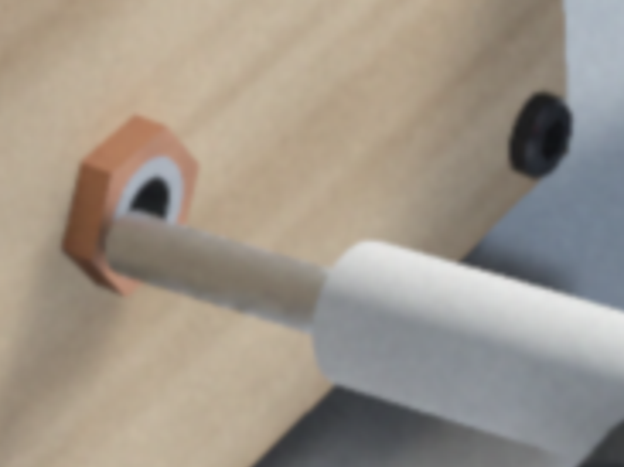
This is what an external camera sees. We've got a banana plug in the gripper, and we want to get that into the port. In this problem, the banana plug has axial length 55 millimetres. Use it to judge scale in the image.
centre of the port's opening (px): (147,212)
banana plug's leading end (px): (119,241)
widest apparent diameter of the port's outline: 76 px
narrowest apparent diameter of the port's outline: 40 px
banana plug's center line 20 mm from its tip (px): (385,321)
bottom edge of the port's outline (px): (133,247)
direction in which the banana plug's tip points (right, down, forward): [-0.81, -0.22, 0.54]
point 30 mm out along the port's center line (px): (567,372)

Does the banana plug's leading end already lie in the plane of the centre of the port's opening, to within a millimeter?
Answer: yes
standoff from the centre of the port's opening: 0.3 mm
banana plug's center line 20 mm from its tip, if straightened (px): (396,348)
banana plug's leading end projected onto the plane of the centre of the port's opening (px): (115,239)

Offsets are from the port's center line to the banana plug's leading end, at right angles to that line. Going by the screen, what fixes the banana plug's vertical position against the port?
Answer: Bring it higher

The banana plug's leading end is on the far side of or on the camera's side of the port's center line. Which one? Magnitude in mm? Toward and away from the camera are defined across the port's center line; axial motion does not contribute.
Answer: 2.3 mm to the camera's side

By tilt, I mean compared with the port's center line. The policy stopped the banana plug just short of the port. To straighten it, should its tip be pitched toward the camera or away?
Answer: Its tip should be pitched toward the camera.

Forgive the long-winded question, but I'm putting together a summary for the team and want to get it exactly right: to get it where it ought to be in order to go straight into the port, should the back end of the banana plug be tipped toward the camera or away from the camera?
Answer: Away
